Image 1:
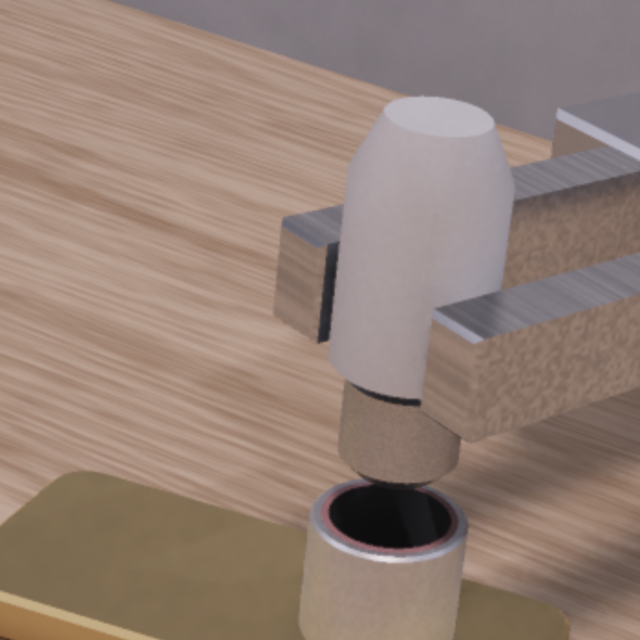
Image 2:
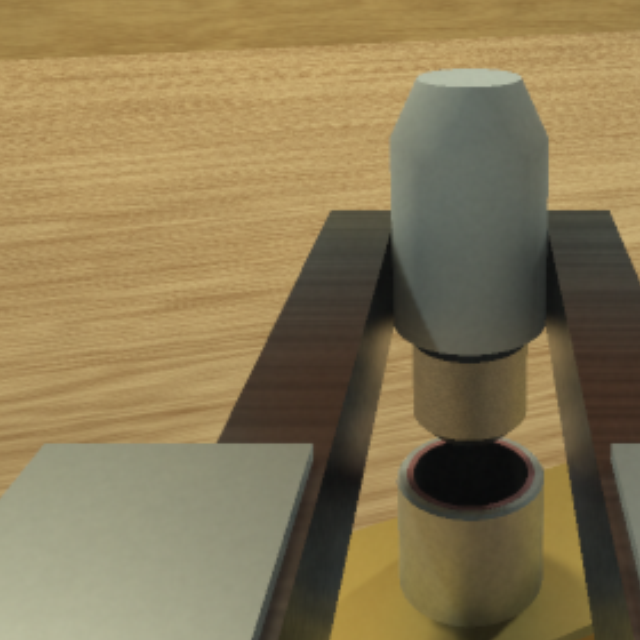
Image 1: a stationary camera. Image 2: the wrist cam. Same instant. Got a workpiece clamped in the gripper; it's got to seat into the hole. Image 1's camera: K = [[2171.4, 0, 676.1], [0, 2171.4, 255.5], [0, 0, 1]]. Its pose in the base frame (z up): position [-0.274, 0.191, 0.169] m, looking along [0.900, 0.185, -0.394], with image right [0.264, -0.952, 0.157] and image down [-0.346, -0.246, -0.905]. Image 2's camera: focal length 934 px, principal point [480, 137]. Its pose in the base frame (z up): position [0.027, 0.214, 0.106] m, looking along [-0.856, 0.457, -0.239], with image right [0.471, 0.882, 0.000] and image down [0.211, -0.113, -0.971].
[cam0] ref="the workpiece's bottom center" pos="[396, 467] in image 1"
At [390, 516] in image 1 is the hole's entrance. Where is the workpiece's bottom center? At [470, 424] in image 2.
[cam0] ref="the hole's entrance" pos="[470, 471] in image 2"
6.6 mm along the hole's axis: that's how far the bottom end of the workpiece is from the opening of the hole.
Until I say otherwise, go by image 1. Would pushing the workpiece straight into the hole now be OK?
Yes. It's lined up and straight, so guide it straight in.
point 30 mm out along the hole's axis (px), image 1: [418, 284]
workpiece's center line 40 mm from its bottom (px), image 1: [435, 147]
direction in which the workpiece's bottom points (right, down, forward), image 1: [-0.16, 0.91, 0.39]
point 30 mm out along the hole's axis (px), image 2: [470, 246]
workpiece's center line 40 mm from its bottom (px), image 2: [469, 108]
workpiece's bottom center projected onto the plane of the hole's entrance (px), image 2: [470, 471]
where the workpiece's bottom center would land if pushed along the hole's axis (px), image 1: [390, 516]
